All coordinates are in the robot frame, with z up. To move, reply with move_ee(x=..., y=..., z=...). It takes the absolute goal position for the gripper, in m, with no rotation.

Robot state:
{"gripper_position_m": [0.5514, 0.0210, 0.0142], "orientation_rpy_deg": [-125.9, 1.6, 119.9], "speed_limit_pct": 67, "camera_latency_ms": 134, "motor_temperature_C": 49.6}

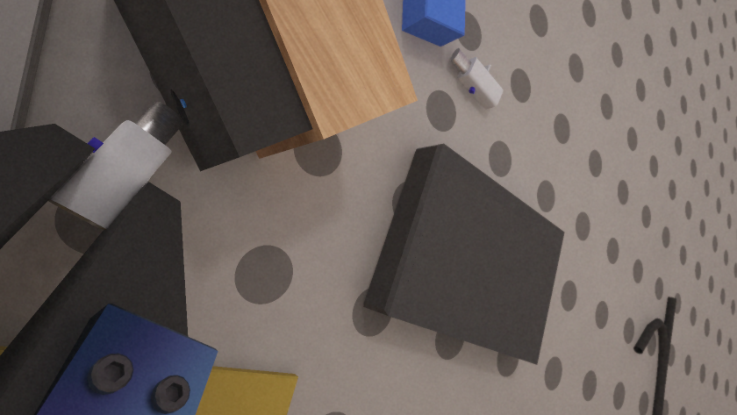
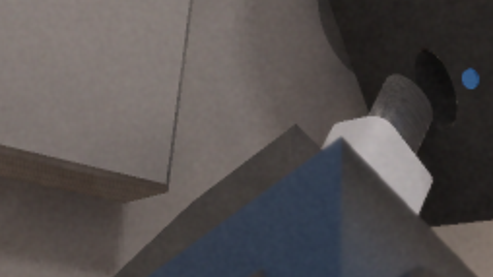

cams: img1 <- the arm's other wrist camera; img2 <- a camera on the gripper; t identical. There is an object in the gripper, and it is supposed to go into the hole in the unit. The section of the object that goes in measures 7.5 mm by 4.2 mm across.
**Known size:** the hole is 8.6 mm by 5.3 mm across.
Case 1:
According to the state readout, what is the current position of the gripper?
[0.5514, 0.0210, 0.0142]
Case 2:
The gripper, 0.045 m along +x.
move_ee(x=0.5964, y=0.0210, z=0.0142)
